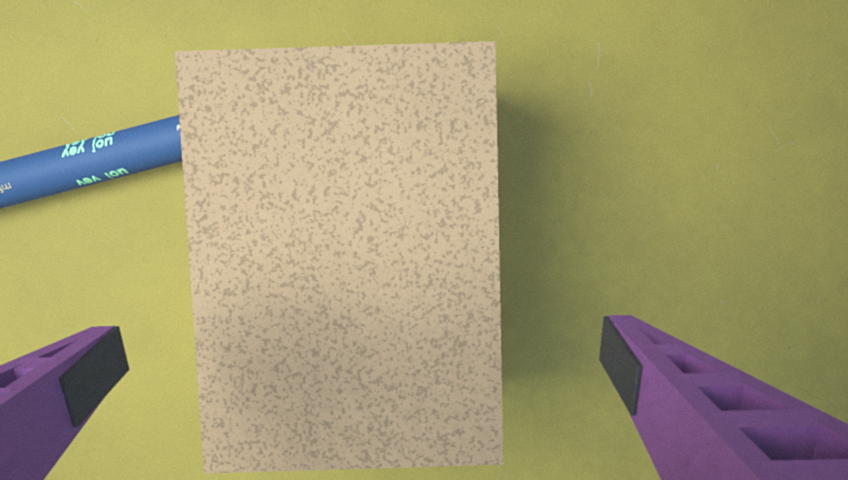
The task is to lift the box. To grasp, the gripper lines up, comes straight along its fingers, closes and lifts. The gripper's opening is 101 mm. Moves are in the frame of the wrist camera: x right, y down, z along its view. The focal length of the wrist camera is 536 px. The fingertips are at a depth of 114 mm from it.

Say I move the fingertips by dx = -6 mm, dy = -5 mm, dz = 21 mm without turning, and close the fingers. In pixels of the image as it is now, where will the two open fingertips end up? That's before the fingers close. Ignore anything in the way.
(148, 313) and (550, 304)

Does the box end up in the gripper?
No.

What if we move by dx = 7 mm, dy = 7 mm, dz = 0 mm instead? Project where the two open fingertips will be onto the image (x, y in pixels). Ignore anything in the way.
(156, 378) and (632, 368)

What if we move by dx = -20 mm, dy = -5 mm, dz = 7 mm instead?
(53, 321) and (503, 311)
